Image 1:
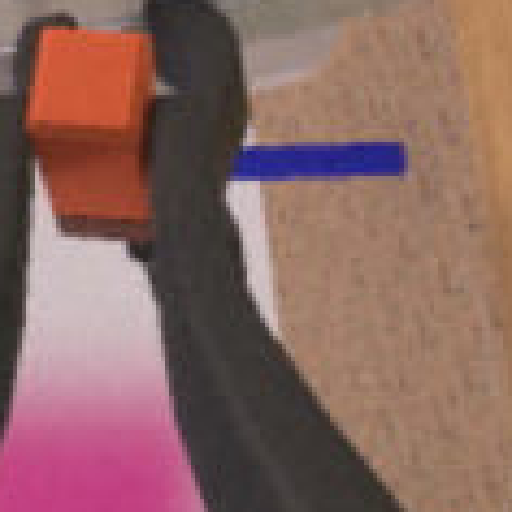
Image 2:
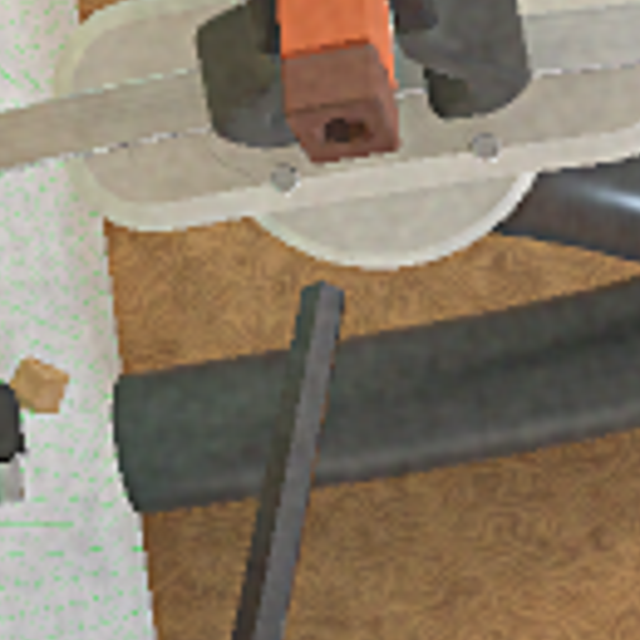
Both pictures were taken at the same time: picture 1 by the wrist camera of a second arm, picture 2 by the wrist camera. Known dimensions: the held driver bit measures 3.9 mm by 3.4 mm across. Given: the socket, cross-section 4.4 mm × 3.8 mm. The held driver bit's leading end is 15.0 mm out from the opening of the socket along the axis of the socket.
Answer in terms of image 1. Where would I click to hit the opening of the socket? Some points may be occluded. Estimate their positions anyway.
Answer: [109, 195]
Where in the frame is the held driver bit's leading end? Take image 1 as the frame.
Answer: [142, 247]
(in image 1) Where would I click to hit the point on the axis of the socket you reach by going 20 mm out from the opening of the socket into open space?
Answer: [121, 260]
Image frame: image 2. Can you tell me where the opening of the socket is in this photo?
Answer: [343, 134]
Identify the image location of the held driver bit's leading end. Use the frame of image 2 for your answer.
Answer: [323, 293]
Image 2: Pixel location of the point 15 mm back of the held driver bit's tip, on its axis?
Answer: [295, 447]
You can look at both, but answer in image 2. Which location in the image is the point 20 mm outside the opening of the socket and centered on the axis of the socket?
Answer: [355, 346]
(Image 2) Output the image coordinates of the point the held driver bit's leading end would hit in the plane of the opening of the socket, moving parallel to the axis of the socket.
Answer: [316, 138]
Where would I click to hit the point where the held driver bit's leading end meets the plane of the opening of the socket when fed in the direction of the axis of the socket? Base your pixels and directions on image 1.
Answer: [135, 196]
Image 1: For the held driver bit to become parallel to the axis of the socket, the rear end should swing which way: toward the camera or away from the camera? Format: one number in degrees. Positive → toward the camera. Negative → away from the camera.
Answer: 13.3
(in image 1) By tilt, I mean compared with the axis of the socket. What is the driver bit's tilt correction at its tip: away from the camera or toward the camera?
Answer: The tip needs 13.3° away from the camera.
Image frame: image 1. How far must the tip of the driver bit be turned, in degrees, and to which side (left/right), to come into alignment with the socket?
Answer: 10.1 degrees, right
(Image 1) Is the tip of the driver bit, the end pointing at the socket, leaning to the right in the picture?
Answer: No
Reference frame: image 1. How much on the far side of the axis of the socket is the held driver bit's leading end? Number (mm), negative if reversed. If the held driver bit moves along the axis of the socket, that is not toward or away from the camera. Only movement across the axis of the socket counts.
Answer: -1
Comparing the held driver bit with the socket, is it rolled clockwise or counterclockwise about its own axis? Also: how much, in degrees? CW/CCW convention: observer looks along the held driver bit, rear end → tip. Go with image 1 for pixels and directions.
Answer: 12.3° clockwise
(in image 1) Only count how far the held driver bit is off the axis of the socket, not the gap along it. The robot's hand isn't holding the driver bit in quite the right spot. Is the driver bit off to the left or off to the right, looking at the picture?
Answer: It's off to the right.
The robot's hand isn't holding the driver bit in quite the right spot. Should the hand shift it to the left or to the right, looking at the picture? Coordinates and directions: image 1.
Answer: It should shift it to the left.
